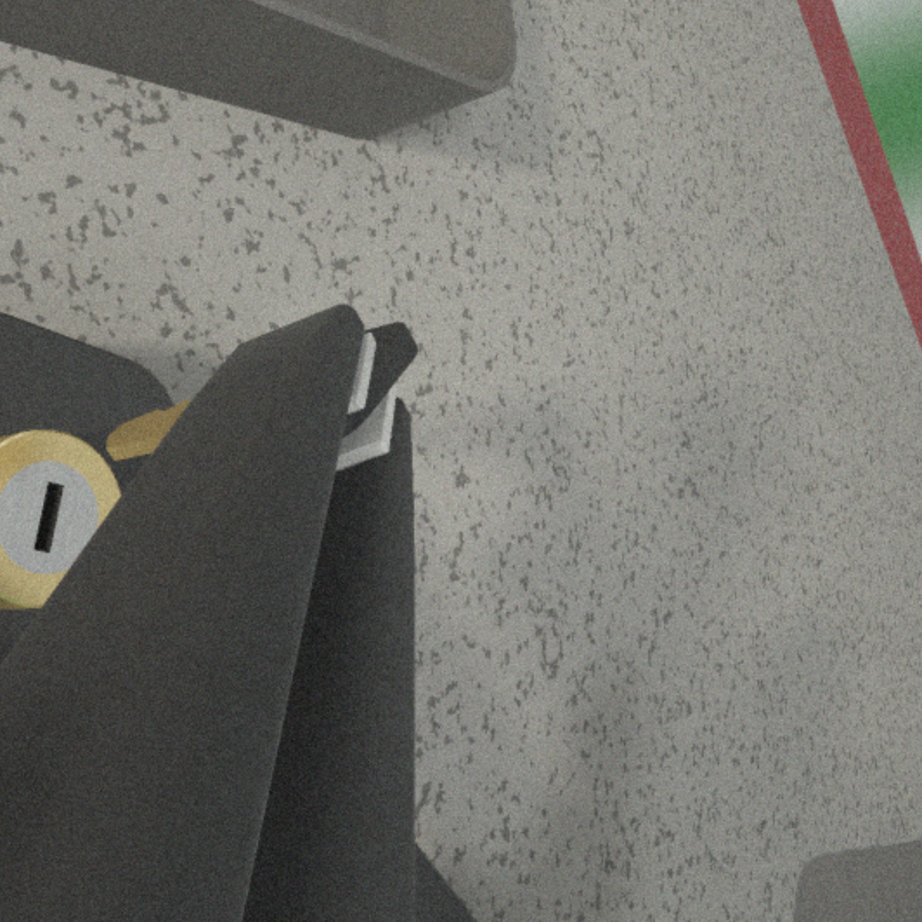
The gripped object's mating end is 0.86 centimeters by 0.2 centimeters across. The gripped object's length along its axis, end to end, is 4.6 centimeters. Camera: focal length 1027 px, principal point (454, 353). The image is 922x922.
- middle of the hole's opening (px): (48, 517)
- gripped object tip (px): (118, 436)
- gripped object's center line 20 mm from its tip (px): (219, 413)
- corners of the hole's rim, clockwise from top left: (47, 481), (64, 485), (49, 553), (33, 550)
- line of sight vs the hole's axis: 31°
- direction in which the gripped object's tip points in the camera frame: [-0.79, 0.19, 0.59]
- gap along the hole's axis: 10 mm
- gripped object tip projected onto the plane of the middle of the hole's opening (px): (75, 445)
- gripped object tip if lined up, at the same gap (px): (92, 511)
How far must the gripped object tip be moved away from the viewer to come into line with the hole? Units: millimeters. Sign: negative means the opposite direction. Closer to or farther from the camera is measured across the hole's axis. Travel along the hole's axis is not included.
-5
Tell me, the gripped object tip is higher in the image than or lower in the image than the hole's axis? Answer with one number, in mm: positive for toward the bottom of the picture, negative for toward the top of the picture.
-9
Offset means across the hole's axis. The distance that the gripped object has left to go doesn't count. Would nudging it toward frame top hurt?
Yes
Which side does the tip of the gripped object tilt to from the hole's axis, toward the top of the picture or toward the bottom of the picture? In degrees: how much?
down, 1°
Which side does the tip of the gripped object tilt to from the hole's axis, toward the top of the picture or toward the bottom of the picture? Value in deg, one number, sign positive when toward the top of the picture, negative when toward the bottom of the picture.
-1
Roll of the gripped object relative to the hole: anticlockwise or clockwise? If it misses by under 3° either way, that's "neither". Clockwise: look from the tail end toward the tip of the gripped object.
clockwise
